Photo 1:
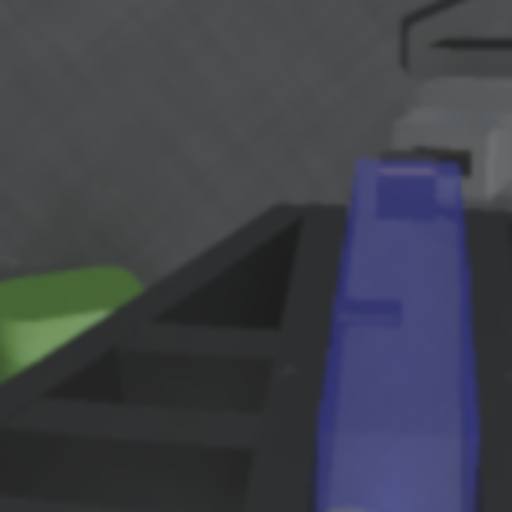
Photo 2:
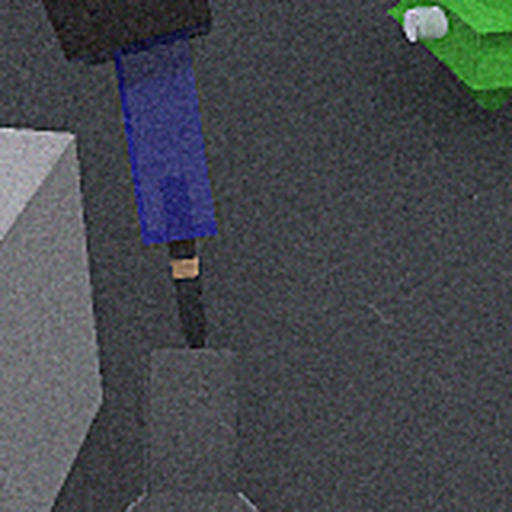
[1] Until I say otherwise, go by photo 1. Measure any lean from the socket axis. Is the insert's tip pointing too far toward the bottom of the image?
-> No

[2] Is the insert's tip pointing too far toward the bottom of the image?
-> No

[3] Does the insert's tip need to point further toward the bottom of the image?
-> Yes

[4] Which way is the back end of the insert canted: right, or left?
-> It's canted right.

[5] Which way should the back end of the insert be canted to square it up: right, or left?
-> It should be canted left.

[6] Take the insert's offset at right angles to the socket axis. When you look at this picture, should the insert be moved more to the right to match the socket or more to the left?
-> right

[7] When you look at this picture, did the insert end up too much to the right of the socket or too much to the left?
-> left

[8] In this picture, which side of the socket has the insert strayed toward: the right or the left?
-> It has strayed toward the left.
